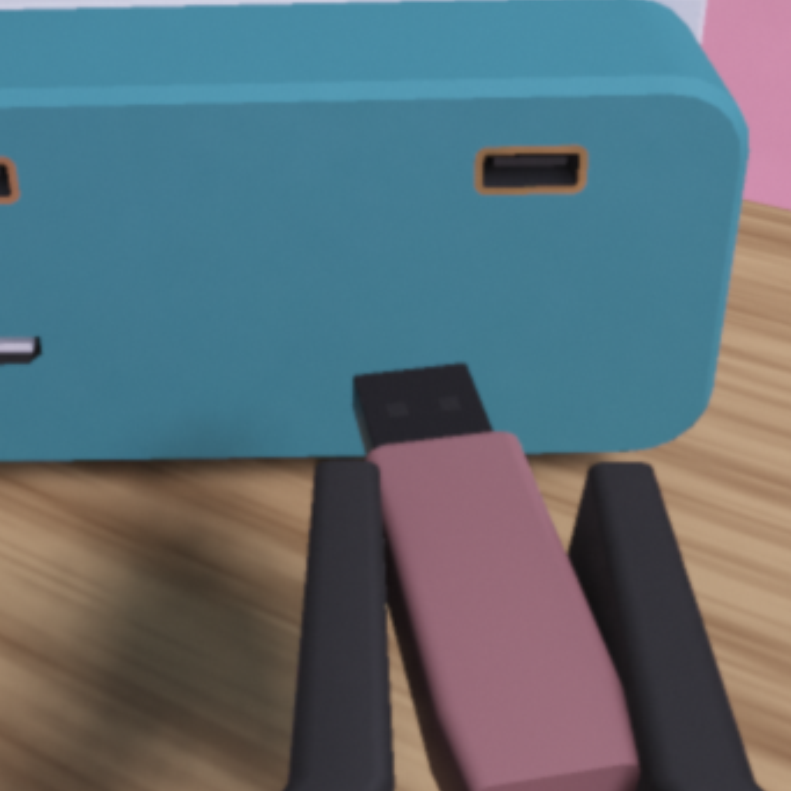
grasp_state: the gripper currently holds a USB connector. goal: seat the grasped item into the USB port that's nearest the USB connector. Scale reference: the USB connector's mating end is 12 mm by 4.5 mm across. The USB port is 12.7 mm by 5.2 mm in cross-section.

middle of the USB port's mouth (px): (530, 170)
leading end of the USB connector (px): (408, 383)
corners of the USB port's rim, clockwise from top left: (483, 154), (580, 152), (577, 186), (481, 188)
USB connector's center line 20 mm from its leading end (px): (461, 538)
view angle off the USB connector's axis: 46 deg
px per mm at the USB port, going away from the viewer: 6.4
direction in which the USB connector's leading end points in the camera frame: [-0.17, -0.49, 0.86]
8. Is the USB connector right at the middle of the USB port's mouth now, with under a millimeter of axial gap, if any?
no
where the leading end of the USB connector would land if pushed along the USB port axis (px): (388, 175)
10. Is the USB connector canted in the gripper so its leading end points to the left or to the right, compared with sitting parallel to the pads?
left
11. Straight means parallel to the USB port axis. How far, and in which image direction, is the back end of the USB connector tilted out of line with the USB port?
9° to the right
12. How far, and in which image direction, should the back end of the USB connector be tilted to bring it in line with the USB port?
9° to the left
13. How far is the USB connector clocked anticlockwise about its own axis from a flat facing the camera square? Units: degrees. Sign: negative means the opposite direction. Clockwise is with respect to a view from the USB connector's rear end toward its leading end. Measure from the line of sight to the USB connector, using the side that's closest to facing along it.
-17
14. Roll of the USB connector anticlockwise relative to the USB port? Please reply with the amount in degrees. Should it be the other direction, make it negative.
-2
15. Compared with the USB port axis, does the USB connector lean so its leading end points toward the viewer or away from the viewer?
toward
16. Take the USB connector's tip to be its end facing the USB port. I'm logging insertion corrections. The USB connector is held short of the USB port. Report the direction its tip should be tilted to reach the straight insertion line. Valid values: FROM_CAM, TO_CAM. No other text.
FROM_CAM
